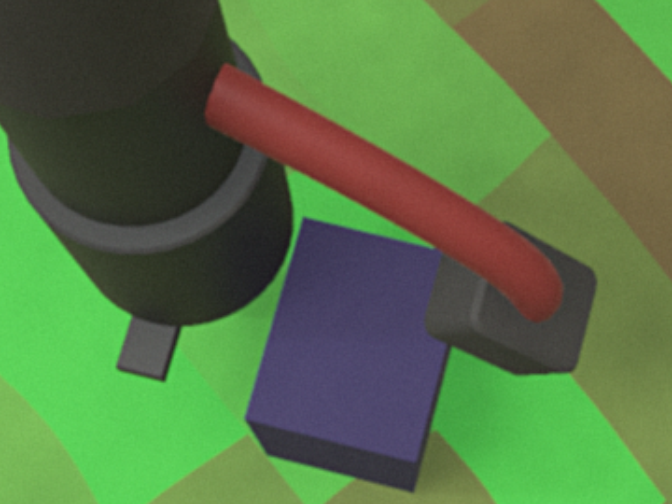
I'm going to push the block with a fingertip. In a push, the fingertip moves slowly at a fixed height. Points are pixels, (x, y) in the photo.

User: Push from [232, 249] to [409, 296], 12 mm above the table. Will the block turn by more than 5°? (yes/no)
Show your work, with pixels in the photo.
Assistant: In the photo, it goes mostly right.
The center of mass is at [361, 362]. Projected to the push's height, it's at [363, 376].
The push's line passes above the center of mass.
Pushing right, above the center of mass, turns it clockwise.
Answer: yes
